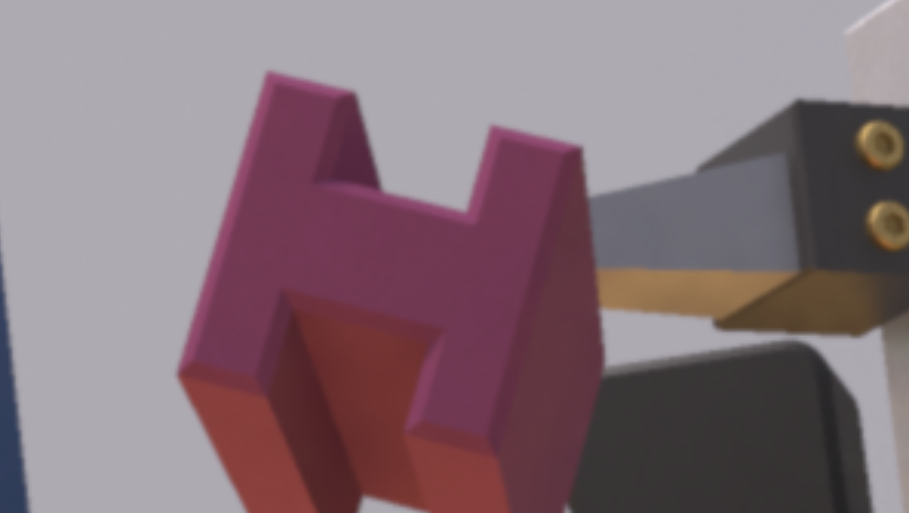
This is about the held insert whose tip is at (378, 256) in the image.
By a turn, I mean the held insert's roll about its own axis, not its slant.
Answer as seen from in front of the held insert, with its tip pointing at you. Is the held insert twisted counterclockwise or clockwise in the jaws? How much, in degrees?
clockwise, 20°
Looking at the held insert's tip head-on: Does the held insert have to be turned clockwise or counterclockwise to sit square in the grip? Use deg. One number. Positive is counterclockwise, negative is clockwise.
20
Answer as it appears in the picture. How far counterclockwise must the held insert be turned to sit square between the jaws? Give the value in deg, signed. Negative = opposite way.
20
